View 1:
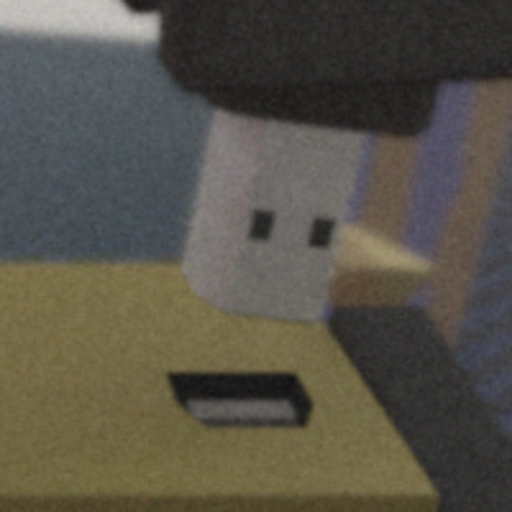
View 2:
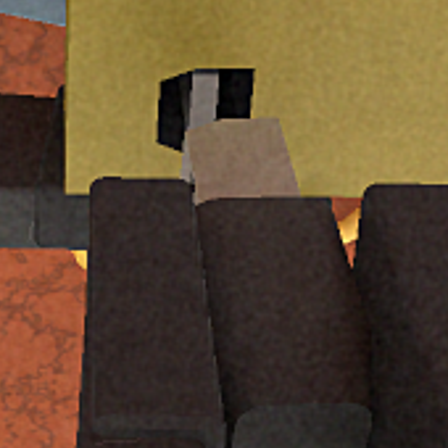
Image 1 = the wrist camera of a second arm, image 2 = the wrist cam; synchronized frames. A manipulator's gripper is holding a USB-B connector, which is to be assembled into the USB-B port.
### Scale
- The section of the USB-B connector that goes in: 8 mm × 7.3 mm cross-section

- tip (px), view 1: (255, 300)
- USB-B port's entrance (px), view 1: (242, 398)
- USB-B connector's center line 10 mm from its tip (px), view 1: (292, 142)
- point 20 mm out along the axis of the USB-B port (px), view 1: (275, 83)
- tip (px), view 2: (226, 156)
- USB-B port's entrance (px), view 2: (204, 113)
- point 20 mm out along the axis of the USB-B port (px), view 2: (229, 250)
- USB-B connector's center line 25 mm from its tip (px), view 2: (282, 392)
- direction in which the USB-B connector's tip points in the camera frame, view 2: [-0.06, -0.63, 0.77]
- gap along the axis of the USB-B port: 6.1 mm
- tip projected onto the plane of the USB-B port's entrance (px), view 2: (219, 118)
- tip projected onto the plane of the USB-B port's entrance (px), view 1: (246, 389)

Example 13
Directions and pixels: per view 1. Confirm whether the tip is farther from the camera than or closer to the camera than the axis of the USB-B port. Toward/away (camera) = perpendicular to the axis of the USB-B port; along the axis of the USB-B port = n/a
farther

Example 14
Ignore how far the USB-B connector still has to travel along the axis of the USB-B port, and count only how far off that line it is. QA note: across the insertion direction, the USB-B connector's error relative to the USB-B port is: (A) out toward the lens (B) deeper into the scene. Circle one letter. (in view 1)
B

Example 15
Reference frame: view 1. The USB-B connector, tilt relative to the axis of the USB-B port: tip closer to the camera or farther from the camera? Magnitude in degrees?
closer, 5°

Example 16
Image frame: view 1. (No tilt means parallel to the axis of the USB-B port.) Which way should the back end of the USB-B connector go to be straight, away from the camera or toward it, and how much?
Toward the camera, 5 degrees.

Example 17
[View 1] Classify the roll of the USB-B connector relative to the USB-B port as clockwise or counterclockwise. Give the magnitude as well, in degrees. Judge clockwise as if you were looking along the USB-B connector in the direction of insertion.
0°

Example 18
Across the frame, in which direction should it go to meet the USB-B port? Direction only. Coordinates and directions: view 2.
left

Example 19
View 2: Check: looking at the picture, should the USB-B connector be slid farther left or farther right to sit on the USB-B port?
Farther left

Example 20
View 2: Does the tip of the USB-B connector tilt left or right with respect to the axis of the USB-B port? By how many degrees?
left, 1°

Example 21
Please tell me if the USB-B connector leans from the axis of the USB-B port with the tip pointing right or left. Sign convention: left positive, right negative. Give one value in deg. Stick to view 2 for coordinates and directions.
1

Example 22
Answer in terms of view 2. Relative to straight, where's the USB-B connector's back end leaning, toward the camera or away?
It's leaning away from the camera.

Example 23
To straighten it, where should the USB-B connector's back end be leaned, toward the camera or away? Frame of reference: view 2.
It should be leaned toward the camera.
